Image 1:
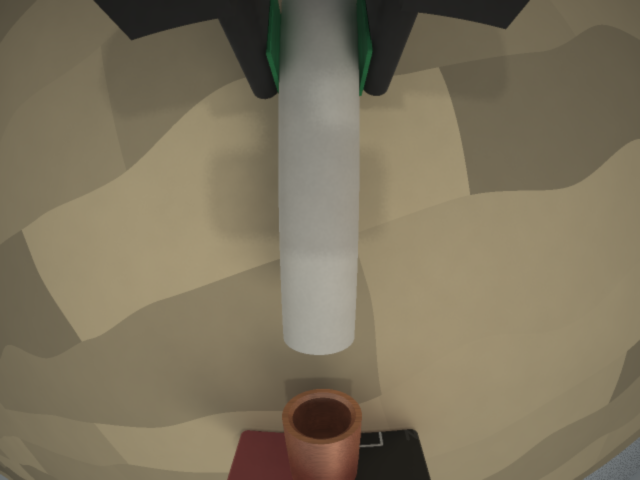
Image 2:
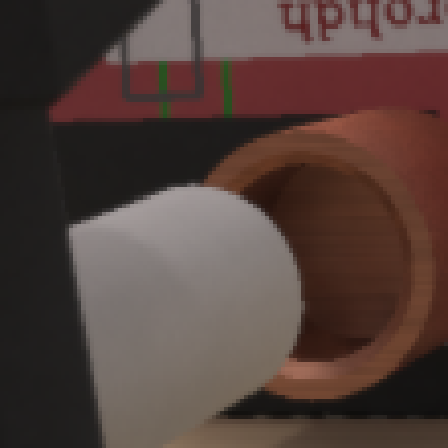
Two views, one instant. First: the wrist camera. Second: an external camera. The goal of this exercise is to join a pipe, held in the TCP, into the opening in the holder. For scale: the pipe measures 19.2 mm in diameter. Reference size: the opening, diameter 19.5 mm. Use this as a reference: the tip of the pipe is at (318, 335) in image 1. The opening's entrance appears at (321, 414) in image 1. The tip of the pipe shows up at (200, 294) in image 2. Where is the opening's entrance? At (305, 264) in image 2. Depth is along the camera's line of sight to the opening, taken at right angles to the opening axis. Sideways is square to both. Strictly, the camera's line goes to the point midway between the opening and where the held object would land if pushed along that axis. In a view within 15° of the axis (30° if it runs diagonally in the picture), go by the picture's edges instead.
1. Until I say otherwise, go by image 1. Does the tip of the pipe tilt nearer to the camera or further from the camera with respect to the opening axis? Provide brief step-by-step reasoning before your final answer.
If it were straight, the pipe would be seen about 58° from end-on
It's seen about 60° from end-on
Its tail end leans 60 - 58 = 2° further from the camera, so its tip points nearer to the camera
Final answer: Nearer
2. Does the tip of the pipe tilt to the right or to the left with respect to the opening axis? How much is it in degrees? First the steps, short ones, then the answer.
Tip at (318, 335)
50 mm back along its center line: (318, 142)
If it were straight, that would be at (312, 141)
The difference has a component of 6.3 px to the right
At about 4.3 px/mm, that's 6.3 / 4.3 = 1.5 mm
Its tail end leans asin(1.5 / 50) = 2° that way, so its tip points to the left
Final answer: 2 degrees left
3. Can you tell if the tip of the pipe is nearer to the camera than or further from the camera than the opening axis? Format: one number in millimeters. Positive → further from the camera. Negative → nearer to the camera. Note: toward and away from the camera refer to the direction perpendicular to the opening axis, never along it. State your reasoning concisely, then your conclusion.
Image 1: tip at (318, 335), opening at (321, 414)
Image 2: tip at (200, 294), opening at (305, 264)
Let g be the gap along the axis, d the offset away from image 1's camera, and s the offset to the right in image 1
s ≈ -0.1 mm
In image 1 it looks 21.3 mm out along the axis: 0.68 g + 0.73 d = 21.3
In image 2 it looks -1.0 mm across the axis (down is positive): 0.96 d - 0.29 s = -1.0
Solving: g = 32.5 mm, d = -1.1 mm
Final answer: -1.1
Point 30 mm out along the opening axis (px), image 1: (319, 340)
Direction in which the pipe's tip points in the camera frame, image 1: [0.00, 0.98, 0.20]
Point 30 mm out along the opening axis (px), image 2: (209, 303)
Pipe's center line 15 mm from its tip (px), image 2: (139, 324)
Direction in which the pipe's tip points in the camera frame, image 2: [0.38, 0.06, 0.92]
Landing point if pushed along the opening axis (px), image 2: (304, 253)
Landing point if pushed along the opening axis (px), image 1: (321, 416)
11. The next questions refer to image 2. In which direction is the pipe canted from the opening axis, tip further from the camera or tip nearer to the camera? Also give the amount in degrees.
2 degrees nearer
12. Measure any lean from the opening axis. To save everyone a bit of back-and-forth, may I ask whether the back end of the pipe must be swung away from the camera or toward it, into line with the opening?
Toward
